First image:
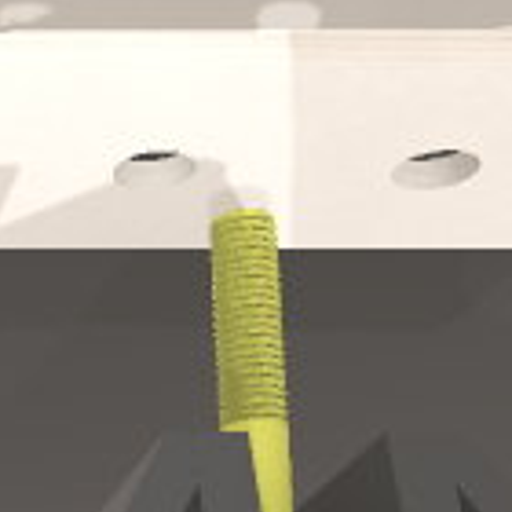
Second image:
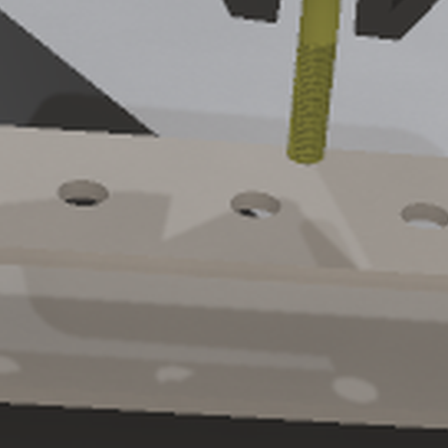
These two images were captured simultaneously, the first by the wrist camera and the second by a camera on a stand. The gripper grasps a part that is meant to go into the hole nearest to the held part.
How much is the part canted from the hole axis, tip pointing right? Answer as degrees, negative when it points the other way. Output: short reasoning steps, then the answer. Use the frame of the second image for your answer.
Tip at [305, 155]
10 mm back along its center line: [314, 69]
If it were straight, that would be at [314, 69]
The difference has a component of 0.0 px left
At about 9.96 px/mm, that's 0.0 / 9.96 = 0.0 mm
Its rear end leans asin(0.0 / 10) = 0° that way
Final answer: 0

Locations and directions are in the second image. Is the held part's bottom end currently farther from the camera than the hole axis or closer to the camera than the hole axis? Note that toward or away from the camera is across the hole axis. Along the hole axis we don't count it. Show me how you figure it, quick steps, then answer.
The second image: tip at [305, 155], hole at [255, 204]
The first image: tip at [242, 221], hole at [154, 170]
Let g be the gap along the axis, d the offset away from the second image's camera, and s the offset to the right in the second image
s ≈ 4.5 mm
In the second image it looks 5.5 mm out along the axis: 0.86 g + 0.51 d - 0.01 s = 5.5
In the first image it looks 3.6 mm out along the axis: 0.89 g - 0.44 d + 0.13 s = 3.6
Solving: g = 4.8 mm, d = 2.8 mm
Final answer: Farther
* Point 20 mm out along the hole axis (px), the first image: [166, 464]
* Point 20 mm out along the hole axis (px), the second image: [272, 30]
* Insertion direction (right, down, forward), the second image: [-0.11, 0.90, 0.43]
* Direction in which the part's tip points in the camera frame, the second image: [-0.11, 0.90, 0.43]
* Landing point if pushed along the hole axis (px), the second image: [301, 195]
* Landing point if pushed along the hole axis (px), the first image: [238, 152]
